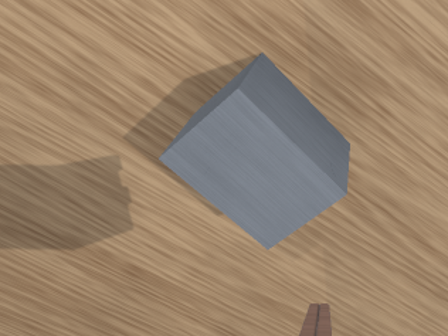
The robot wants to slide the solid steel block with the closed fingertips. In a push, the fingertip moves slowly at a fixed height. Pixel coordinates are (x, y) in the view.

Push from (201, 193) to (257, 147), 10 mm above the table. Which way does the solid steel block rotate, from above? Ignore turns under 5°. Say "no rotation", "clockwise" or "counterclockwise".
no rotation
